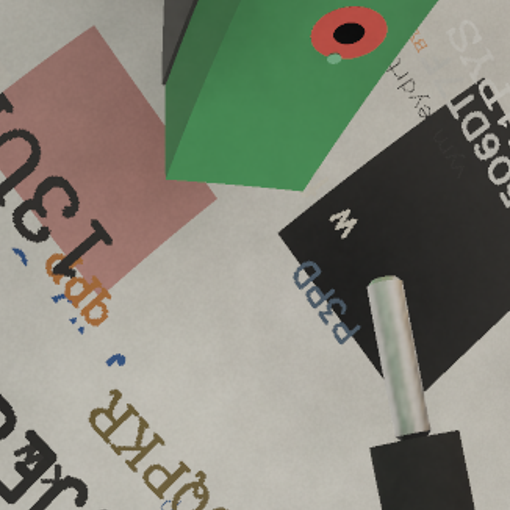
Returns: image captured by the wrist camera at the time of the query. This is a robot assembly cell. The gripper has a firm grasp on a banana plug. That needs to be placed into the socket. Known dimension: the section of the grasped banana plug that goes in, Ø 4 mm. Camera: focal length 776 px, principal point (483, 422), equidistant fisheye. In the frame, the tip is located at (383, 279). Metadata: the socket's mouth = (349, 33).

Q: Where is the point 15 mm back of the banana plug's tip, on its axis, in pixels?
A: (409, 412)
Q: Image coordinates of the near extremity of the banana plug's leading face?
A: (383, 276)
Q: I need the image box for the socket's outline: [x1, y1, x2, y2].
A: [333, 22, 364, 44]
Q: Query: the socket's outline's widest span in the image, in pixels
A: 32
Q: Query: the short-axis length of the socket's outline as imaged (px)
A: 21
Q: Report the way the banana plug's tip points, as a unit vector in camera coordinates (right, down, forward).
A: [-0.20, -0.98, 0.02]
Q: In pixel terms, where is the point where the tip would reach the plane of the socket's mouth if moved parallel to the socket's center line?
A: (342, 36)
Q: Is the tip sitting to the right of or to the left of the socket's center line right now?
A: left
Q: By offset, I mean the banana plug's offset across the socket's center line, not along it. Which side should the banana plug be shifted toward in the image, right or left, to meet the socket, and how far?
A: Right, 1.0 mm
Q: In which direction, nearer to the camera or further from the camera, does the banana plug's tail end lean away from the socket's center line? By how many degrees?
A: 13 degrees further
